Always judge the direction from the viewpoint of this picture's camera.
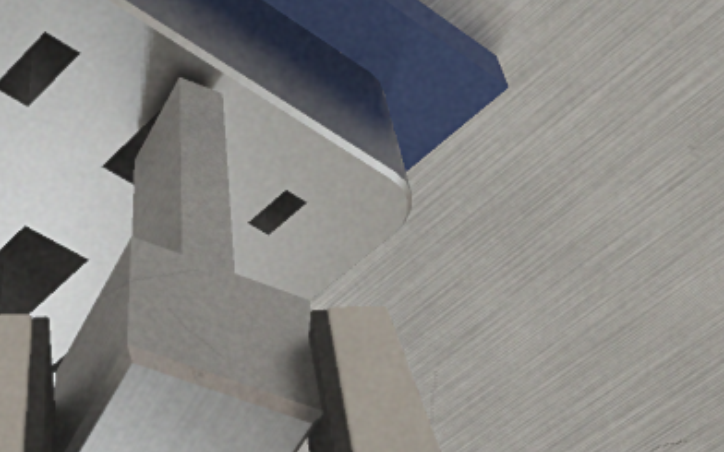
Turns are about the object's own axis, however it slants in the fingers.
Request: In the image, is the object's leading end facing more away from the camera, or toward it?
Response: away
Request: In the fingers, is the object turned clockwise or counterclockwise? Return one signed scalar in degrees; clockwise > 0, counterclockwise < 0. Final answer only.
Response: 24
